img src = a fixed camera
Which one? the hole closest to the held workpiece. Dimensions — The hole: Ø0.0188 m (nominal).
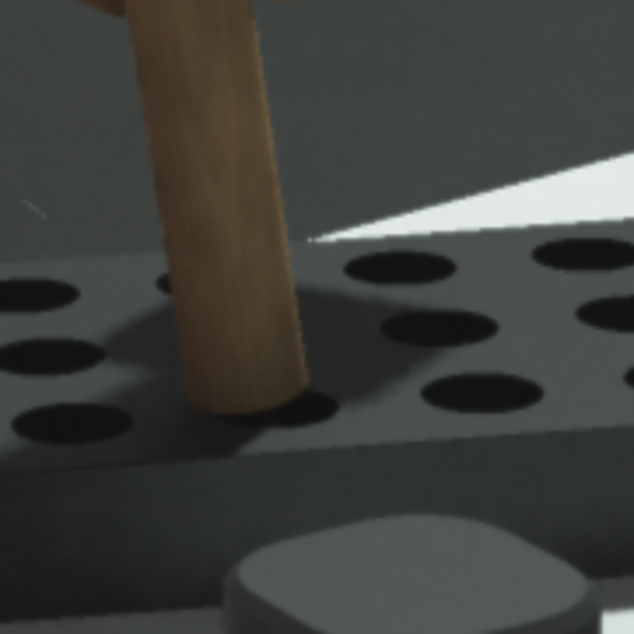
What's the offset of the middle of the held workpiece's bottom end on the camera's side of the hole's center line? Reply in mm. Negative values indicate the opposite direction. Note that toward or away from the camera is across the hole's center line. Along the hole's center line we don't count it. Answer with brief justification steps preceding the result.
Tip at (247, 389), hole at (277, 408)
Gap along the axis ≈ 1.5 mm
Pushed straight in, it lands at (247, 398)
Its miss has a component of 10.4 px further from the camera
Scale that way ≈ 2.21 px/mm
Offset = 10.4 / 2.21 = 4.7 mm
Final answer: -4.7

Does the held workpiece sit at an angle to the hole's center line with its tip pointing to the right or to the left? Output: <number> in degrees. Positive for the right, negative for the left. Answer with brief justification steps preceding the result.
Tip at (247, 389)
50 mm back along its center line: (200, 81)
If it were straight, that would be at (245, 71)
The difference has a component of 44.6 px to the left
At about 6.77 px/mm, that's 44.6 / 6.77 = 6.6 mm
Its top leans asin(6.6 / 50) = 8° that way, so its tip points to the right
Final answer: 8

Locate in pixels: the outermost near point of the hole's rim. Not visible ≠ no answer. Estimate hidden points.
(277, 429)

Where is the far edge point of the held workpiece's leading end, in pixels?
(247, 366)

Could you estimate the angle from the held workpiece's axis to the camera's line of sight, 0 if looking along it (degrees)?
67°

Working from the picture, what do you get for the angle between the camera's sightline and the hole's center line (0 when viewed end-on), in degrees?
70°

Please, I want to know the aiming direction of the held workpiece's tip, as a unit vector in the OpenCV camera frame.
[0.20, 0.88, 0.44]

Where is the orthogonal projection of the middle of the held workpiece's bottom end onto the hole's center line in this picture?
(277, 399)
